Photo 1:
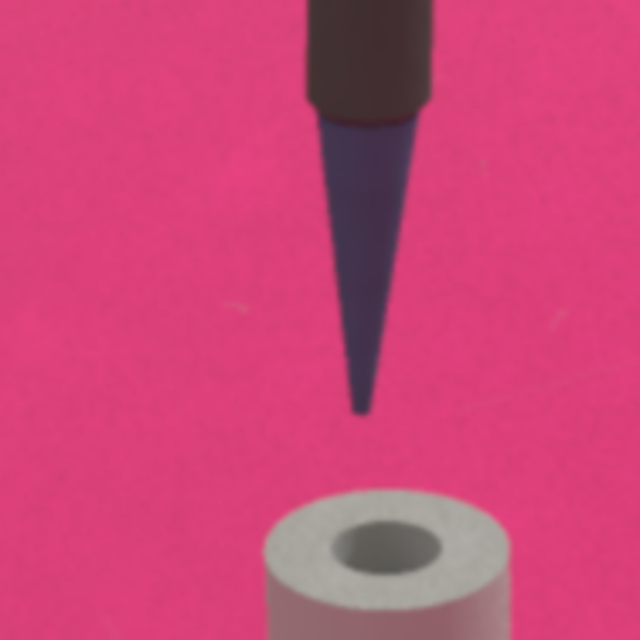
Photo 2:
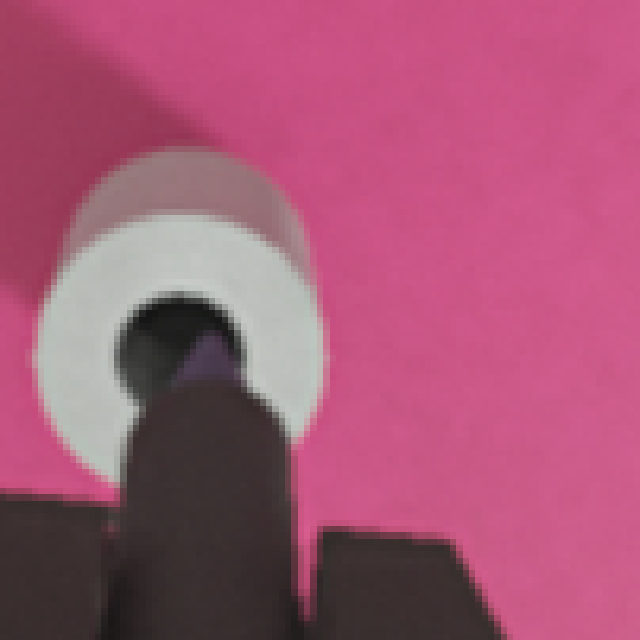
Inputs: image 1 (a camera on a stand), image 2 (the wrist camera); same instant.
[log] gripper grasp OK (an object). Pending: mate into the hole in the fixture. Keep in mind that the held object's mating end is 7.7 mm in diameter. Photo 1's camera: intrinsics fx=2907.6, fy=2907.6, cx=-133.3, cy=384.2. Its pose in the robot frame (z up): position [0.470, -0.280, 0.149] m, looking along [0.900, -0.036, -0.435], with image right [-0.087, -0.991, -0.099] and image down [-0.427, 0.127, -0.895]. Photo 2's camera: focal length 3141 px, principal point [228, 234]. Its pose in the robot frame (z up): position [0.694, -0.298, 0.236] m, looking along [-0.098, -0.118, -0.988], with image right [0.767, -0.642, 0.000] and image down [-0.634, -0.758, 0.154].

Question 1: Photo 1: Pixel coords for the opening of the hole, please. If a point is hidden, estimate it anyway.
[386, 547]

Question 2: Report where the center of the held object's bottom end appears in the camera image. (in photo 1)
[361, 411]

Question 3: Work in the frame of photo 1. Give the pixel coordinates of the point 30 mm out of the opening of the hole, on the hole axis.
[377, 194]

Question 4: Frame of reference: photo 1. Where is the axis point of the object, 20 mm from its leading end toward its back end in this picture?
[366, 176]

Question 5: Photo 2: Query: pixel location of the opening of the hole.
[180, 357]

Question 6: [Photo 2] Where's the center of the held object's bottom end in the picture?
[212, 343]

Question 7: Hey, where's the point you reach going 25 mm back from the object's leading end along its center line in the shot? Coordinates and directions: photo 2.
[208, 453]

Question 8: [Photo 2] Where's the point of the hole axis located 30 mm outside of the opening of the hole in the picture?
[172, 460]

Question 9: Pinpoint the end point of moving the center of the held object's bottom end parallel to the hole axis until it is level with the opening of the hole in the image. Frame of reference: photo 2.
[212, 314]

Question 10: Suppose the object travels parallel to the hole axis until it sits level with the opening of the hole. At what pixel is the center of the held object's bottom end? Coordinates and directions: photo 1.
[364, 528]

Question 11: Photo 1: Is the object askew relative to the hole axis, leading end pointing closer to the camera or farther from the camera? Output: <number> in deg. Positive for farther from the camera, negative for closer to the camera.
+1

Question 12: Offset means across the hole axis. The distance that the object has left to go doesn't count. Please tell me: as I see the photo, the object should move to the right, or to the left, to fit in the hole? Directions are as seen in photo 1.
To the right

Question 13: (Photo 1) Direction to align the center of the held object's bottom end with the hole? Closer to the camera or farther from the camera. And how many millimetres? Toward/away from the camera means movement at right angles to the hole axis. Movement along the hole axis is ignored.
3.2 mm closer

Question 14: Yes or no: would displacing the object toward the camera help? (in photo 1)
Yes

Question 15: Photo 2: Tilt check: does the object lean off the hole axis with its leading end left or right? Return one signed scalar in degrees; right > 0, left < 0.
0

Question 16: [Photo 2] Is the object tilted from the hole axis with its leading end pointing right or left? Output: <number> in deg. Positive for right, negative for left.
0

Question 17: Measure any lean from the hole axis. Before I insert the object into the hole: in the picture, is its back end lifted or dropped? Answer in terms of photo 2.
Dropped

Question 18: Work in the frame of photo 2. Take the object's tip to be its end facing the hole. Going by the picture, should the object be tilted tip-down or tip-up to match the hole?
tip-down
